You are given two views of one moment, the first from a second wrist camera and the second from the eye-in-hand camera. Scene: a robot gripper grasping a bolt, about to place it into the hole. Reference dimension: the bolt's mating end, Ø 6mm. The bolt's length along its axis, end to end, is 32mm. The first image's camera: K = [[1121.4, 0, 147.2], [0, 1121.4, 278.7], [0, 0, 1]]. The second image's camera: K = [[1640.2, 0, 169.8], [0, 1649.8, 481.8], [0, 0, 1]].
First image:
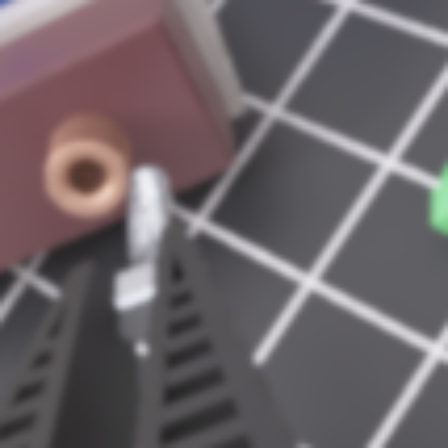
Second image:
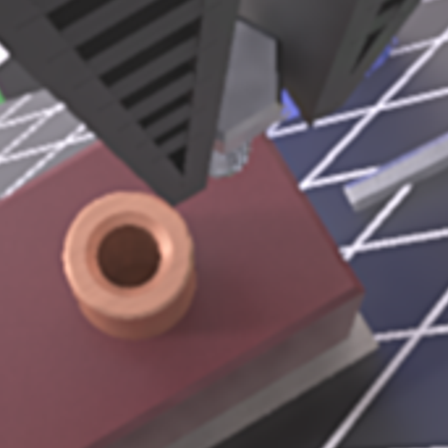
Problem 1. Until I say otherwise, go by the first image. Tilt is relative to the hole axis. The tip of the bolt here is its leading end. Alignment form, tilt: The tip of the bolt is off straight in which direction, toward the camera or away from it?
The tip is off straight by 7° toward the camera.
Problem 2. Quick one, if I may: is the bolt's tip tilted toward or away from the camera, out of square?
Toward
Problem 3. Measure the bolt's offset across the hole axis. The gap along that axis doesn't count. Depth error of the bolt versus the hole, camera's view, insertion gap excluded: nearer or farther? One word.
nearer
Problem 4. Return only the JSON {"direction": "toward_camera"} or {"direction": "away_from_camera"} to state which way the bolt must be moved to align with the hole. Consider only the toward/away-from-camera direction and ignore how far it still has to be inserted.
{"direction": "away_from_camera"}
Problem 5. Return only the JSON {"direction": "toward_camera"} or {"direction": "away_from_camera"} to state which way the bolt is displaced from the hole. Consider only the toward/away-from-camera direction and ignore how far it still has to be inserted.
{"direction": "toward_camera"}
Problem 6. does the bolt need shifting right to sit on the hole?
no
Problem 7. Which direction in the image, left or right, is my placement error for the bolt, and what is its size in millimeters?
Right, 10 mm
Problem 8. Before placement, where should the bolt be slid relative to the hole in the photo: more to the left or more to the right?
It should be slid more to the left.
